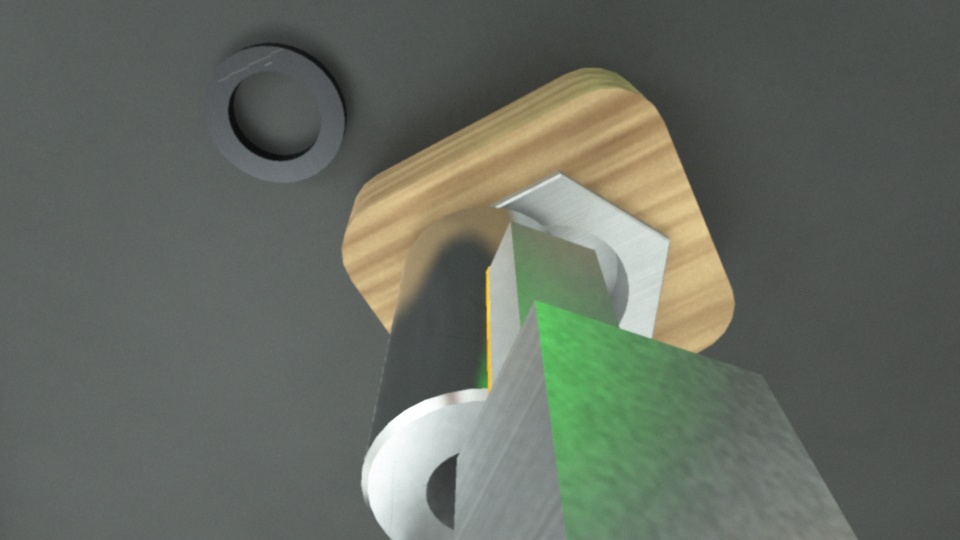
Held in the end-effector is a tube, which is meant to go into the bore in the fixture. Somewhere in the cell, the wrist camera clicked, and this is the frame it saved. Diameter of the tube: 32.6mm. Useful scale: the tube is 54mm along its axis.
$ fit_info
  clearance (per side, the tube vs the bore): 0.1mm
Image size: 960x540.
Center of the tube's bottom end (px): [485, 283]
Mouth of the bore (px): [548, 299]
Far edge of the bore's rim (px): [559, 363]
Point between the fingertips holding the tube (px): [487, 367]
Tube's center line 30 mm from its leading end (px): [487, 378]
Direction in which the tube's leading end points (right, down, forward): [0.00, -0.48, 0.87]
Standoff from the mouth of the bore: 2.3 mm
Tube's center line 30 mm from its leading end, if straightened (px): [496, 375]
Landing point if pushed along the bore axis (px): [485, 277]
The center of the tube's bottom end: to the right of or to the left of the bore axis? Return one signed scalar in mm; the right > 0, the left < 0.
-11.7
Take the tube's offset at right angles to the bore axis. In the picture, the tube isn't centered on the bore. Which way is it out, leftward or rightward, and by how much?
Leftward, 11.7 mm
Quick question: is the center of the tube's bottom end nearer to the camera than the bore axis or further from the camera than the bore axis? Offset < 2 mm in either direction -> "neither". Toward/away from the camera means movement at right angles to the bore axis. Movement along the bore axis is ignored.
Nearer
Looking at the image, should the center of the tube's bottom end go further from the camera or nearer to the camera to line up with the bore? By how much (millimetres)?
Further, 7.7 mm
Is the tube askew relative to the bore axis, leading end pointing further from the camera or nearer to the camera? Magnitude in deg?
Nearer, 1°
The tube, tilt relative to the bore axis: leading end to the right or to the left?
Right
